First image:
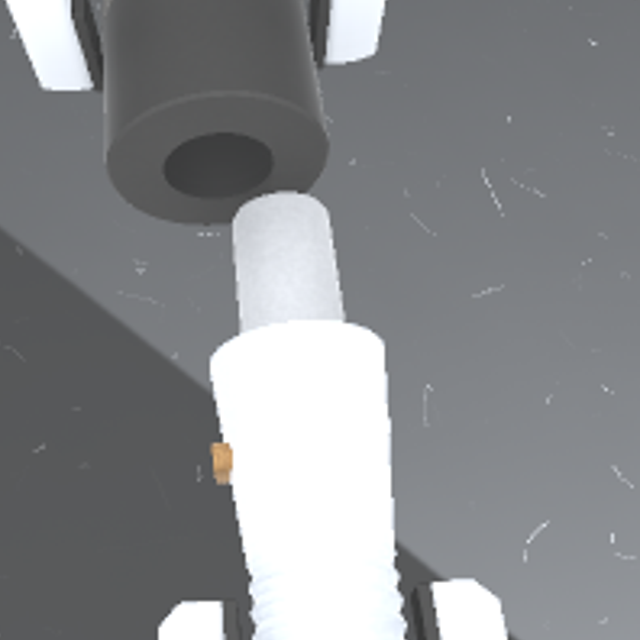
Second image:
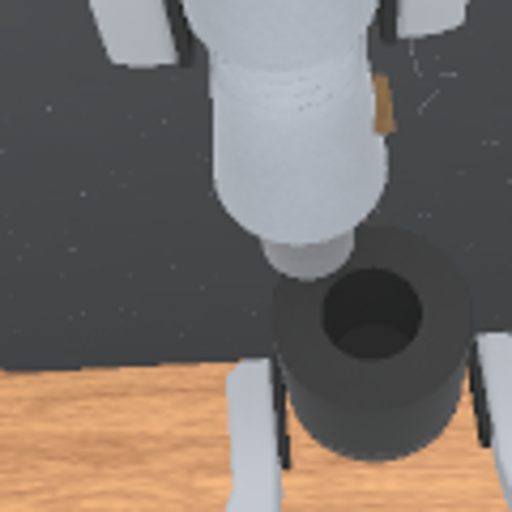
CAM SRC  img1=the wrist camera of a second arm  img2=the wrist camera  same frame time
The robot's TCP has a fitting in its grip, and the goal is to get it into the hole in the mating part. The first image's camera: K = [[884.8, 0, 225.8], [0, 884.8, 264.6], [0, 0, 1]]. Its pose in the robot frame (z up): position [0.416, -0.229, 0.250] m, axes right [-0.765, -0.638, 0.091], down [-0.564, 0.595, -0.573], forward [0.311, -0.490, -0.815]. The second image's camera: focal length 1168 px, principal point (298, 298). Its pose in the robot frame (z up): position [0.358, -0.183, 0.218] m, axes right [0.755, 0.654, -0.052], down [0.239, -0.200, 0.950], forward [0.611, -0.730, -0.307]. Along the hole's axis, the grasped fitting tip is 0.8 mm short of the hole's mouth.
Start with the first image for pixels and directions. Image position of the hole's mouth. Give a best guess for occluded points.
(218, 167)
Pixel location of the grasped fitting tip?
(279, 218)
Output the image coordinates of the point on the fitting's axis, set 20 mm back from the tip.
(297, 367)
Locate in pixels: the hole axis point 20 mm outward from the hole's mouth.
(235, 326)
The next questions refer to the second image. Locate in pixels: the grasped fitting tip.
(308, 238)
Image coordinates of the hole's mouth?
(371, 313)
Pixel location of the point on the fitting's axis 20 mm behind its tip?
(299, 161)
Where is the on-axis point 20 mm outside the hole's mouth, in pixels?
(368, 243)
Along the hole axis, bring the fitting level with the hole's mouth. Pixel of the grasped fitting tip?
(308, 240)
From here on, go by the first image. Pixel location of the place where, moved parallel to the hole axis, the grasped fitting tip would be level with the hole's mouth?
(279, 213)
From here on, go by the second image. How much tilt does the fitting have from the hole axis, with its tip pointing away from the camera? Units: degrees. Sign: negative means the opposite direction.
1
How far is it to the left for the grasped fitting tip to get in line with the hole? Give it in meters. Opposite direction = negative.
-0.0070
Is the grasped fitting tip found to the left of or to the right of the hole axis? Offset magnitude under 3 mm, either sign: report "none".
left
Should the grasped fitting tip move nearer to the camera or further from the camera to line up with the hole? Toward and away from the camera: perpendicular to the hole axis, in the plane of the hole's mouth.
nearer
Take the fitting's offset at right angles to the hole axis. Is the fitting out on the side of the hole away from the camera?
Yes
